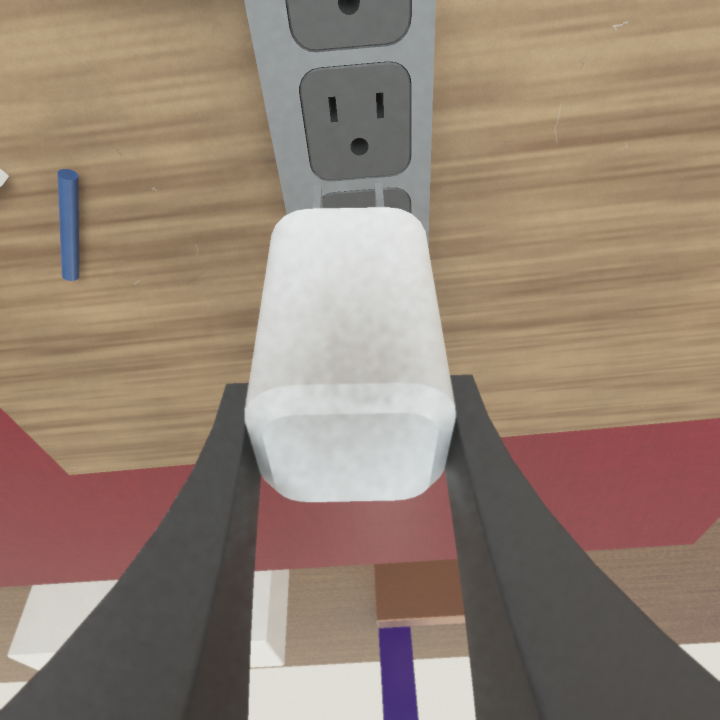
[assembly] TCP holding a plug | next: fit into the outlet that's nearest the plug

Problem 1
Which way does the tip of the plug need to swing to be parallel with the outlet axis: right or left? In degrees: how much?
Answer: left, 1°

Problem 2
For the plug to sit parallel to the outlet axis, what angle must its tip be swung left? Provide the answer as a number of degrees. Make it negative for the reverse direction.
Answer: 1

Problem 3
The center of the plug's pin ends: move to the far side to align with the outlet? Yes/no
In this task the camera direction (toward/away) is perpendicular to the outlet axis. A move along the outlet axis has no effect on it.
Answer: yes

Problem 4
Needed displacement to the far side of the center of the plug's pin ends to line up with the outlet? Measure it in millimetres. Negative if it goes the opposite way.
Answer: 0.8

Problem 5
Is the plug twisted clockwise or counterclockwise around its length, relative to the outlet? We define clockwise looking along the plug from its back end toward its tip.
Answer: clockwise

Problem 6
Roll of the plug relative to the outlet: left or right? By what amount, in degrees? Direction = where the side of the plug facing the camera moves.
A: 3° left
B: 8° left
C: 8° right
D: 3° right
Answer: D

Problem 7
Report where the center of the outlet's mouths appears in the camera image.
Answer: [357, 126]

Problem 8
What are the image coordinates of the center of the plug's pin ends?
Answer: [349, 216]

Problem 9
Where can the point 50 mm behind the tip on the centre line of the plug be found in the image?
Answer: [350, 396]

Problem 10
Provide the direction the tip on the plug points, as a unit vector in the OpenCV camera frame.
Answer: [-0.02, -0.75, 0.66]

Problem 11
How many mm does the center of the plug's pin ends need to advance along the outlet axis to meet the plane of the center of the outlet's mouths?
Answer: 44.7 mm

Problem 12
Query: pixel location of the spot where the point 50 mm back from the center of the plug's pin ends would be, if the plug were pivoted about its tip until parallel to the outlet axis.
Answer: [355, 396]

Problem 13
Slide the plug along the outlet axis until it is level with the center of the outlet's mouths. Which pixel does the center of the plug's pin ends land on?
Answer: [345, 124]

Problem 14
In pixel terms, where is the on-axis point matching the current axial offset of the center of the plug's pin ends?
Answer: [364, 219]
